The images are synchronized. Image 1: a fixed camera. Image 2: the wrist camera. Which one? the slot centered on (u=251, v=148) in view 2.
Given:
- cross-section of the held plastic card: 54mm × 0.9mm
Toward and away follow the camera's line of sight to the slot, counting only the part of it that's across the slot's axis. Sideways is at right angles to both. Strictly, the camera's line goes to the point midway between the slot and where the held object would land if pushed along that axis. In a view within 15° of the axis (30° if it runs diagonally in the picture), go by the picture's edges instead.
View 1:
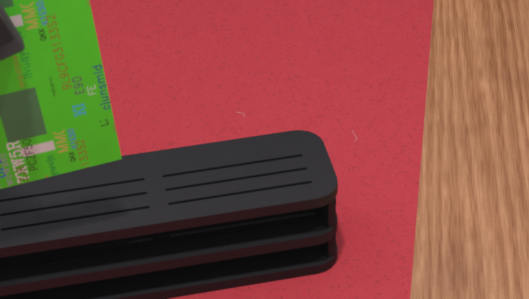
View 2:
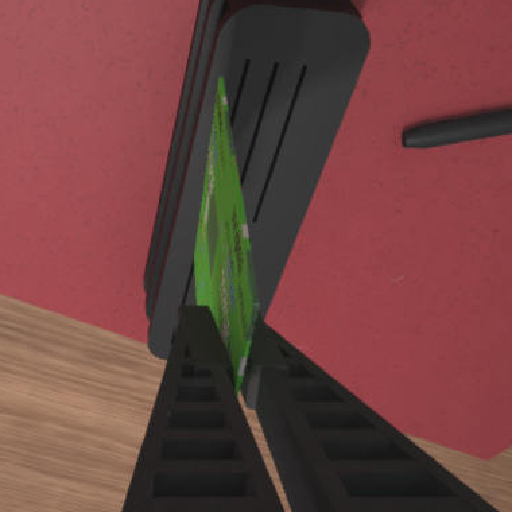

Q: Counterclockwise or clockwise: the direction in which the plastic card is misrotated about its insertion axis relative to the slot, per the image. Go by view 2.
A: counterclockwise
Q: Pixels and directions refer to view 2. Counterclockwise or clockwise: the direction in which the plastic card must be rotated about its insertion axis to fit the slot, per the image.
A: clockwise
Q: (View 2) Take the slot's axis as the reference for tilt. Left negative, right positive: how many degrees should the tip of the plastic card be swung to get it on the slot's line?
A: -3°
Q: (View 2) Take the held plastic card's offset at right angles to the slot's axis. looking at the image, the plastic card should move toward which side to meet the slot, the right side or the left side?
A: the right side
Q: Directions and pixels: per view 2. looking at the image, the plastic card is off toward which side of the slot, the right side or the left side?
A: the left side
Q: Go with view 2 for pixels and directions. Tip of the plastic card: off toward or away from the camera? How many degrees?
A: Away, 4°
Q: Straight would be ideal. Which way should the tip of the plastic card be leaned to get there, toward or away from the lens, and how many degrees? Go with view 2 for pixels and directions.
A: Toward the lens, 4°
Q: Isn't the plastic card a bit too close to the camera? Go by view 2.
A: Yes
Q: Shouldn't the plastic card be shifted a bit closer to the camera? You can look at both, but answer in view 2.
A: No
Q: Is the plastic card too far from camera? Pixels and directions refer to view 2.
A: No
